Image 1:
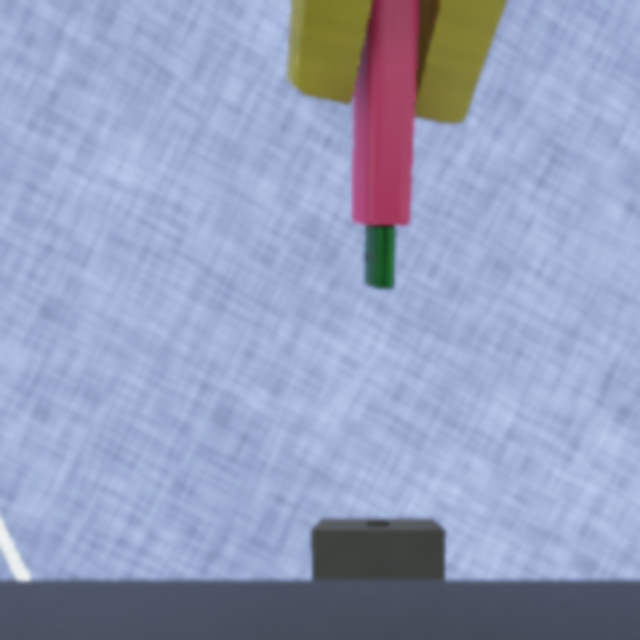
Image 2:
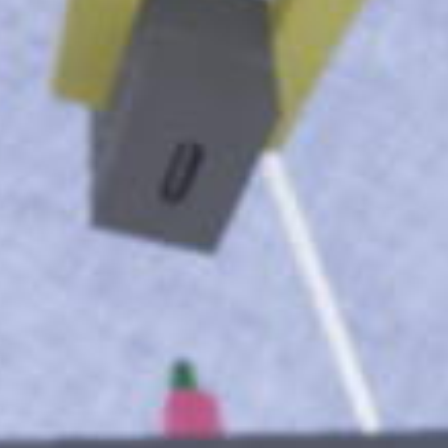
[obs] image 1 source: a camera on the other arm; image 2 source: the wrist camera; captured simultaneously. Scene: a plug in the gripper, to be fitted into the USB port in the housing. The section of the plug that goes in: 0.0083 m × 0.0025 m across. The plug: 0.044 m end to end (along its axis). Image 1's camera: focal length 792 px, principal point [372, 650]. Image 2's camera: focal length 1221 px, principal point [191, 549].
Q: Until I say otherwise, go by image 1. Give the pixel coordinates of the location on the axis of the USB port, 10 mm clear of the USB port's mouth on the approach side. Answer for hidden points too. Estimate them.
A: [378, 444]
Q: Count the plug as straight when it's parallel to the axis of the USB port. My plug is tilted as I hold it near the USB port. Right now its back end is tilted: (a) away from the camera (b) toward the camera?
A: b
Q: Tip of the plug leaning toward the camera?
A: No
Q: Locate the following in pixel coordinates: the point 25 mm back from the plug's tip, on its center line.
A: [384, 42]
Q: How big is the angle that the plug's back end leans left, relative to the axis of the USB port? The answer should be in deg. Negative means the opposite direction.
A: -1.4
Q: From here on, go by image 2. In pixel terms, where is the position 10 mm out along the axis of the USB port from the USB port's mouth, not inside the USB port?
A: [185, 234]
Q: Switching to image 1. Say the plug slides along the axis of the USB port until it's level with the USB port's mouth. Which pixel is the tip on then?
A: [378, 521]
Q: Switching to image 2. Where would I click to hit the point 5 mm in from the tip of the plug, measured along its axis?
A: [185, 420]
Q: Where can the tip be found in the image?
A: [180, 392]
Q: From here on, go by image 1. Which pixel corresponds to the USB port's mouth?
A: [377, 523]
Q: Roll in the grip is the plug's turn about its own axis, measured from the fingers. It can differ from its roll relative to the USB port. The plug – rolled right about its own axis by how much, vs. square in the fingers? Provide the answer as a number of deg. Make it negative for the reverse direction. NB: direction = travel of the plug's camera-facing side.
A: -5.8
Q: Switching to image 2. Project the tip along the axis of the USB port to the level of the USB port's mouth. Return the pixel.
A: [170, 198]
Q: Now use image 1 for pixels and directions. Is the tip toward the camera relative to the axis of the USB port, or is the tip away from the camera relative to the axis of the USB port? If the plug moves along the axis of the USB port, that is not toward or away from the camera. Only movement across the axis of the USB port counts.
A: away
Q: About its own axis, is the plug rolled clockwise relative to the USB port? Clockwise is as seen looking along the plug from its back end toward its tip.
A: no
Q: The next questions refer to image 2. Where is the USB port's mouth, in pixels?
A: [181, 173]
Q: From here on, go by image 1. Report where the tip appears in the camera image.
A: [378, 287]
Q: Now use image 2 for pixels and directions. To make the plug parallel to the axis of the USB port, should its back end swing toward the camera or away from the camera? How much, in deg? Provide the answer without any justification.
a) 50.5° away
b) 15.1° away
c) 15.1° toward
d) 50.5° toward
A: b
